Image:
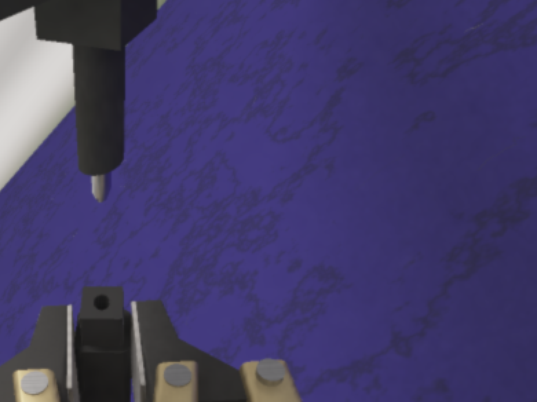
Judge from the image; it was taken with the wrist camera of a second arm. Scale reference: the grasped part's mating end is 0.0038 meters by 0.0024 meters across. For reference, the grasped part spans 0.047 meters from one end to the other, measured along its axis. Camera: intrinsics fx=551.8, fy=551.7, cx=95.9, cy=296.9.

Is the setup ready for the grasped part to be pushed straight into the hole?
Not yet. Tilt the grasped part's back end 2° away from the viewer, pivoting on its tip. Twist it 21° anticlockwise, as seen from its back end. Shift the grasped part 0.7 mm to the left and 8.8 mm away from the viewer. Then guide it straight in.
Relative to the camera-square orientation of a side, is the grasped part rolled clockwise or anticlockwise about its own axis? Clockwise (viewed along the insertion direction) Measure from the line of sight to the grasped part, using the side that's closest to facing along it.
clockwise
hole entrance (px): [101, 302]
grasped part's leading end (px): [102, 198]
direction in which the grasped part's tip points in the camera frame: [0.02, 0.74, 0.68]
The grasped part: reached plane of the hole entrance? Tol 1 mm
no
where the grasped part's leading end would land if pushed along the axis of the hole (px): [107, 335]
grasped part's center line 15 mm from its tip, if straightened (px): [97, 92]
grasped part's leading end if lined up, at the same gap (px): [95, 169]
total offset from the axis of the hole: 8.9 mm
